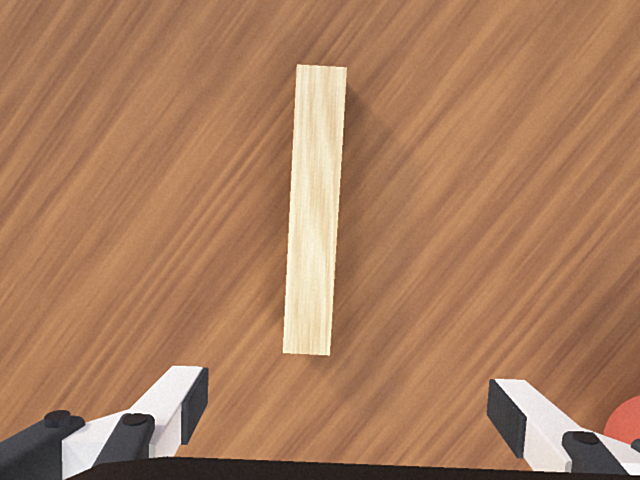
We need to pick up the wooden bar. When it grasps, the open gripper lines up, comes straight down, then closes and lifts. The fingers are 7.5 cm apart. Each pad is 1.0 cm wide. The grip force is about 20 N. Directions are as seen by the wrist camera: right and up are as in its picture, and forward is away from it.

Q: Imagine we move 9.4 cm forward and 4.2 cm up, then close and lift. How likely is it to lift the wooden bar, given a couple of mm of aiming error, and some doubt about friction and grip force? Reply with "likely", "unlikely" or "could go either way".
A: could go either way

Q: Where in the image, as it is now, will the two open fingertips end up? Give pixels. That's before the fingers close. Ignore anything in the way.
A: [254, 234] and [419, 241]
